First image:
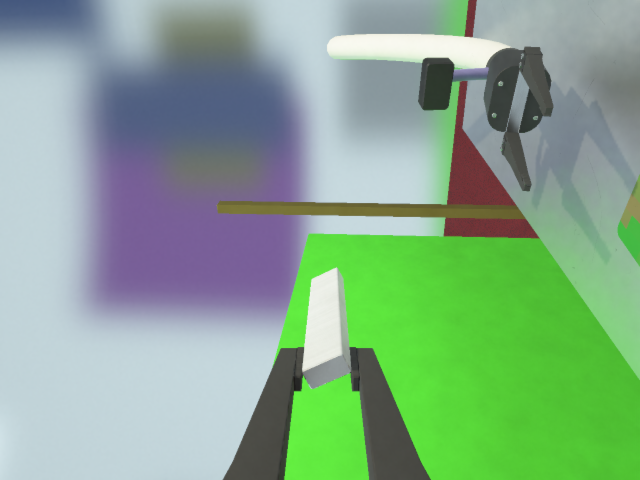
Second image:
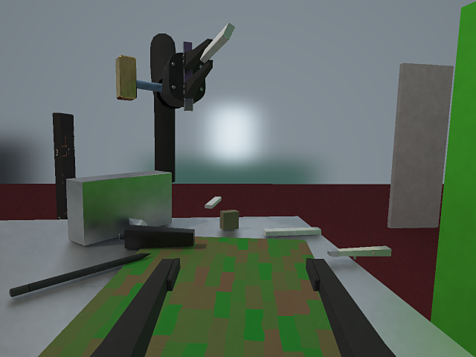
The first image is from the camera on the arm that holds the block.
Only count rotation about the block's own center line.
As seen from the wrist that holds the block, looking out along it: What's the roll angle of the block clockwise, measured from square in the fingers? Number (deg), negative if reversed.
-26
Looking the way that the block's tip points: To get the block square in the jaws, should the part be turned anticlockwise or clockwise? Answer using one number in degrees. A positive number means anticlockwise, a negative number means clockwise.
-26
